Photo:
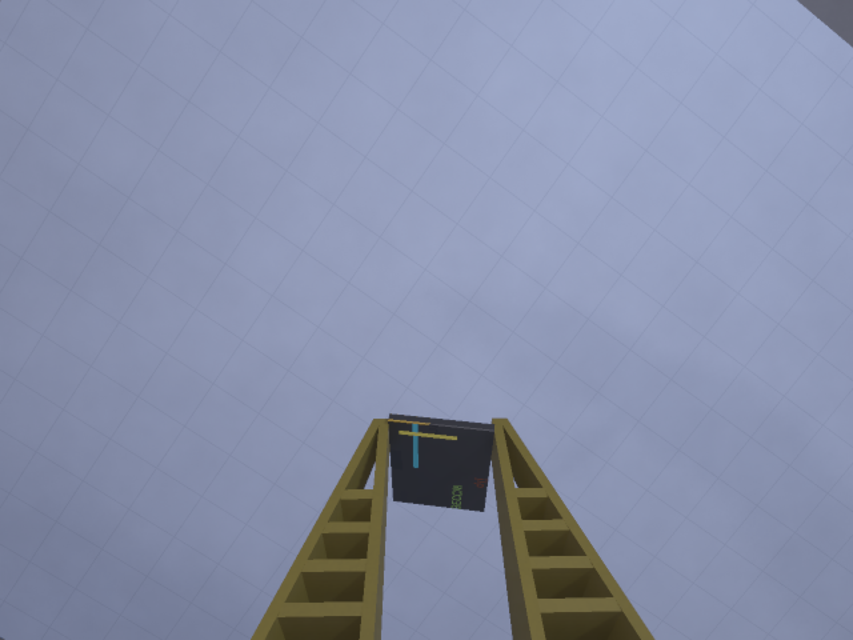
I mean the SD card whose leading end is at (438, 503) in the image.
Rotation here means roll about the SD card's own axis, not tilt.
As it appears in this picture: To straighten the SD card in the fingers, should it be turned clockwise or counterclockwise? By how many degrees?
counterclockwise, 9°
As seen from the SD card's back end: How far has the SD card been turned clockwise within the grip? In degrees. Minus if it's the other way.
9
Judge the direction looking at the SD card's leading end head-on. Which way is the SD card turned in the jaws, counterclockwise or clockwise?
counterclockwise
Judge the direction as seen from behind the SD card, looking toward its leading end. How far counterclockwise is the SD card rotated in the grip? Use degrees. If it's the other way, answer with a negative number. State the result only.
-9
